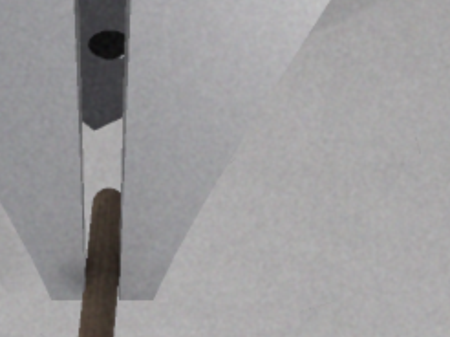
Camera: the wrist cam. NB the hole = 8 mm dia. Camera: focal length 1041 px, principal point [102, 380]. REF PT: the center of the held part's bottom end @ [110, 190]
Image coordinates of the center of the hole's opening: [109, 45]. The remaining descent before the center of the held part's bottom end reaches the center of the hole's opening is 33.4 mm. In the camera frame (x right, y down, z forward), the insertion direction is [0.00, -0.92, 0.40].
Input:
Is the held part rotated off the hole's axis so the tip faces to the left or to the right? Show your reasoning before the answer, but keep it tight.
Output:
Tip at [110, 190]
20 mm back along its center line: [100, 289]
If it were straight, that would be at [110, 289]
The difference has a component of 10.1 px to the left
At about 5.81 px/mm, that's 10.1 / 5.81 = 1.7 mm
Its tail end leans asin(1.7 / 20) = 5° that way, so its tip points to the right
So: right
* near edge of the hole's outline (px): [109, 30]
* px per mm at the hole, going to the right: 5.2
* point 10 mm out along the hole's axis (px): [109, 87]
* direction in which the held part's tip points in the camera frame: [0.09, -0.92, 0.38]
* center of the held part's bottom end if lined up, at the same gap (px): [110, 192]
